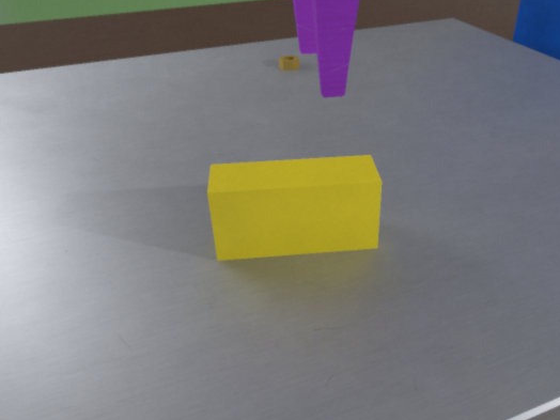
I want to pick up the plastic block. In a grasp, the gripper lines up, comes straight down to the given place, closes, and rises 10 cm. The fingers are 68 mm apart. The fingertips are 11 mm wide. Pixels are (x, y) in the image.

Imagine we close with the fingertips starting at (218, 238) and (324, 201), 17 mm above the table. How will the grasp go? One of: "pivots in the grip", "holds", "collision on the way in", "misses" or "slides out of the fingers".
collision on the way in
